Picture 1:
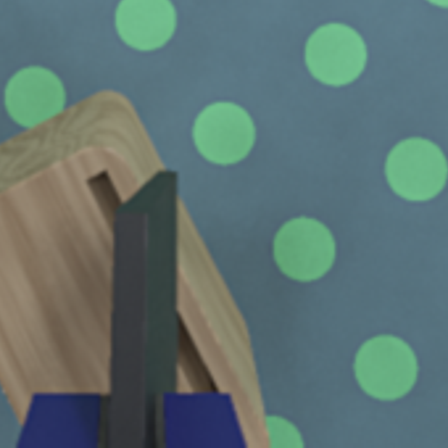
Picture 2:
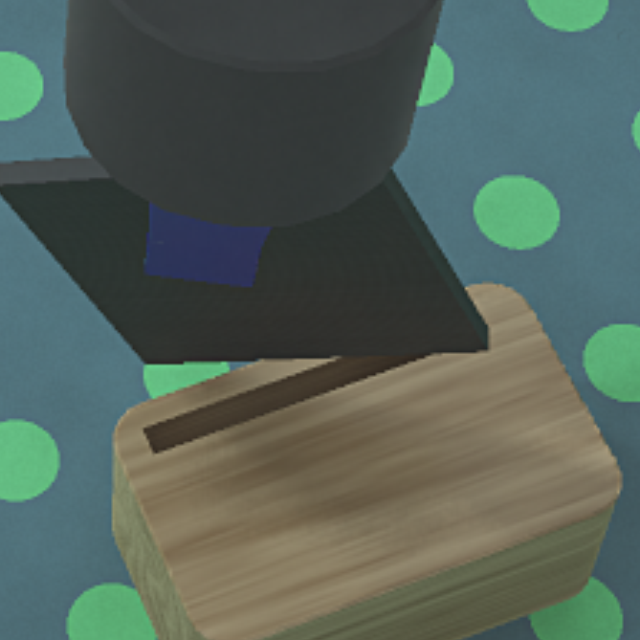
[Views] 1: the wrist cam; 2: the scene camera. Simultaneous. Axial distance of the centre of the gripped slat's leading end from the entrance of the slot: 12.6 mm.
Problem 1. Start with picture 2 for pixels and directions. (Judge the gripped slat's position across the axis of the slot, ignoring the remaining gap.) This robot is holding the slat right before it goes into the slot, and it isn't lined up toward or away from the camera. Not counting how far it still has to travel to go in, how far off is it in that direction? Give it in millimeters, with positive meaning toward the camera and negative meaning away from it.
-1.2 mm

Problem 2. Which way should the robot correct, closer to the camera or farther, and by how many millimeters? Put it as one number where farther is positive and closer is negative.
-1.2 mm

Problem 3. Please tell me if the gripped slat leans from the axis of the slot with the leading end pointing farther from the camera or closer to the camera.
Farther

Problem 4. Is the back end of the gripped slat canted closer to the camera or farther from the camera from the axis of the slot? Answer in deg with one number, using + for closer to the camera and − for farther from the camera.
+6

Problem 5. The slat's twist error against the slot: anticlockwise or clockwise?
The twist error is clockwise.

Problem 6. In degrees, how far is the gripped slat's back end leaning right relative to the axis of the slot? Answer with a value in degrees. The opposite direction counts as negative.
-19

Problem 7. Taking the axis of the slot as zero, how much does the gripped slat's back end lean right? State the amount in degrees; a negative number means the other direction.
-19
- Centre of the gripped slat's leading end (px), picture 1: (167, 336)
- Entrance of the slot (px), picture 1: (161, 303)
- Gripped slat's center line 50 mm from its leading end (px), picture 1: (147, 421)
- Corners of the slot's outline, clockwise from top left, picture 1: (84, 180), (106, 169), (239, 429), (217, 440)
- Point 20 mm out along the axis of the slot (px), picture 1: (162, 360)
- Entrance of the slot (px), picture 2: (311, 383)
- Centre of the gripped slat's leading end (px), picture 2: (314, 347)
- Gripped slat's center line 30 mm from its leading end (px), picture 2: (268, 285)
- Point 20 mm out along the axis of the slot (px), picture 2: (317, 336)
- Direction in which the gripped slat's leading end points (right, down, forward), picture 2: [0.41, 0.50, 0.76]
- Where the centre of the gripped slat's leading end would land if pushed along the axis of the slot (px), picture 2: (310, 377)
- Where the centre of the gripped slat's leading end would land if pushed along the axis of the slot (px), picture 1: (166, 302)
